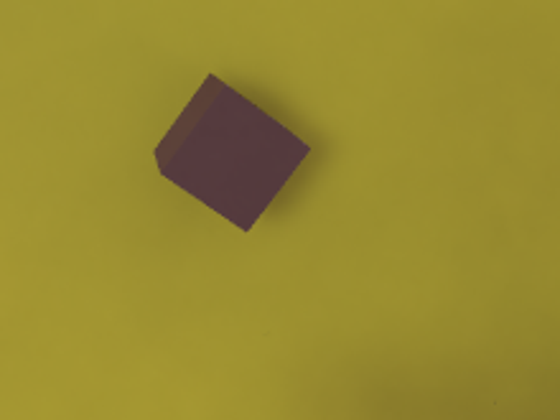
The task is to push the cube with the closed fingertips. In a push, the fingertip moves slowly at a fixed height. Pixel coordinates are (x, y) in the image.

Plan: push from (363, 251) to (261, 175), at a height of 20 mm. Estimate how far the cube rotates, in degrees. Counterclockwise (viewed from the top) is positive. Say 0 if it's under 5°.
0
